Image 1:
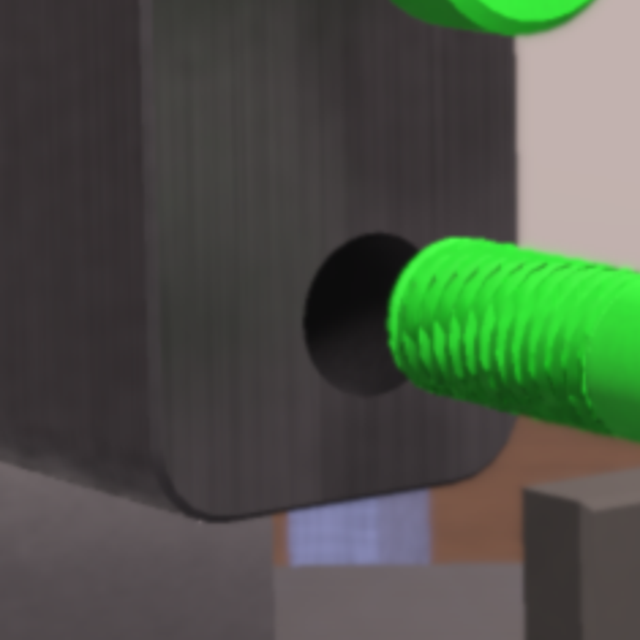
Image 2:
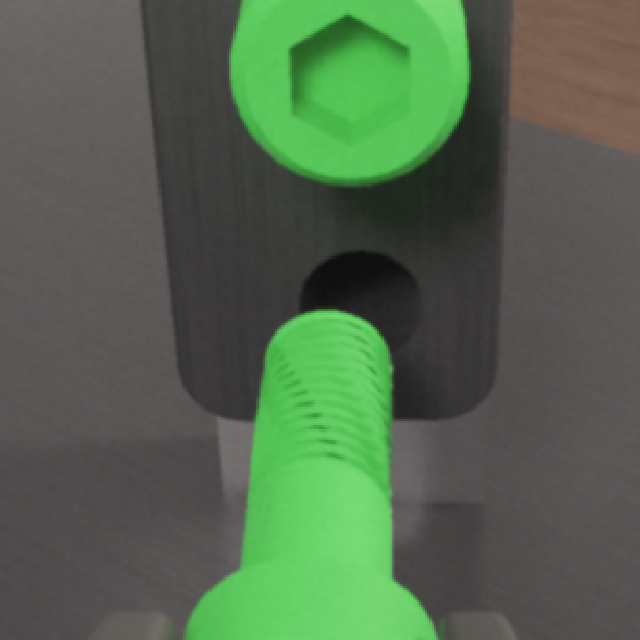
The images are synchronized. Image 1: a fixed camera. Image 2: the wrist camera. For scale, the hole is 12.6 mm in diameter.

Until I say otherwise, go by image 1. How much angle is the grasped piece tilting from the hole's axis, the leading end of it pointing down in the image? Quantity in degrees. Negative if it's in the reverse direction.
0

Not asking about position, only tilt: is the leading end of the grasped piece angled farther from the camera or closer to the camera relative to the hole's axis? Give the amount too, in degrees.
0°

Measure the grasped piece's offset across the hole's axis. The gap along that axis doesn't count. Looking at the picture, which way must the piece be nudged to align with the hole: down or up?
Down

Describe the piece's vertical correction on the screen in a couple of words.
Move it down

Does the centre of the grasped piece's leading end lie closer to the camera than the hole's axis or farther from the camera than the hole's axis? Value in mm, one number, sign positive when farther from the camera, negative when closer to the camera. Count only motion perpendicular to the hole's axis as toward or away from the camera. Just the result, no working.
-3.3

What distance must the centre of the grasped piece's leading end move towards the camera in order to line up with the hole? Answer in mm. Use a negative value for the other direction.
-3.3
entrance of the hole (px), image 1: (372, 314)
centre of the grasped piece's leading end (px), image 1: (451, 316)
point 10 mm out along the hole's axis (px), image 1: (449, 331)
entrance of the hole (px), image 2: (361, 306)
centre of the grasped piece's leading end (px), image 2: (328, 363)
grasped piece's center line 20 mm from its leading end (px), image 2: (320, 490)
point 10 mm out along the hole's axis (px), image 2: (359, 358)
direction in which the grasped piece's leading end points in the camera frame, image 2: [-0.01, -0.62, 0.78]
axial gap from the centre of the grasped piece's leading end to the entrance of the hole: 14.4 mm
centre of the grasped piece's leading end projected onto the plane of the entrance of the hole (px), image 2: (332, 288)
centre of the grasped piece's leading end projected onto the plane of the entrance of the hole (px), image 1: (340, 291)

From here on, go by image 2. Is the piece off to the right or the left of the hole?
It's off to the left.

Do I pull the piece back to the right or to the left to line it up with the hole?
right

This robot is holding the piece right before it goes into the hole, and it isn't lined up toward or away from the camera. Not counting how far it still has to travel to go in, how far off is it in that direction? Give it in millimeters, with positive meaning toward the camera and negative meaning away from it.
+1.9 mm

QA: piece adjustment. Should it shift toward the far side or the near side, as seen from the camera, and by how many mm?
Far side, 1.9 mm
